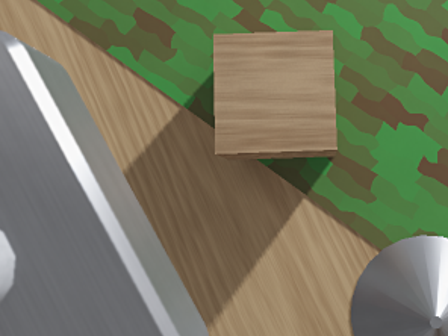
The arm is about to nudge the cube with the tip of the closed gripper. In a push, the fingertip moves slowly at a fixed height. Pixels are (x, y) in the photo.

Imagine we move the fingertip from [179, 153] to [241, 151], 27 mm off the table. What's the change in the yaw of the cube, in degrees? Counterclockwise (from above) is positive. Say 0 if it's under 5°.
20
